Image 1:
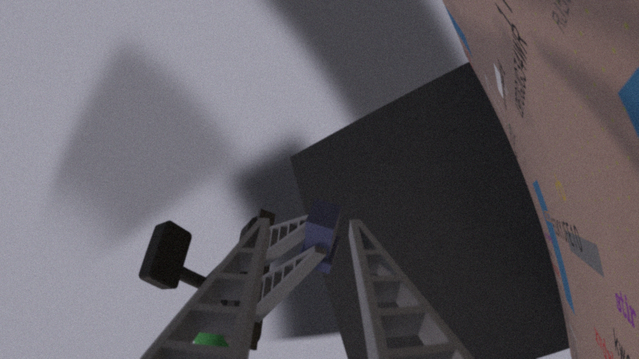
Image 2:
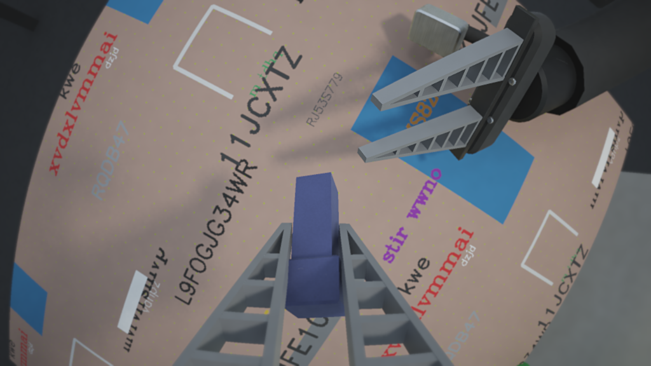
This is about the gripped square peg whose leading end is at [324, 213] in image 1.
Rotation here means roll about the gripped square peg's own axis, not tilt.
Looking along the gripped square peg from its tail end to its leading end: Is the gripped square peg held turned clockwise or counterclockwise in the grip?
counterclockwise
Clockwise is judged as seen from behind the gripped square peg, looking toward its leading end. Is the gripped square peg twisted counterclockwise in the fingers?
yes
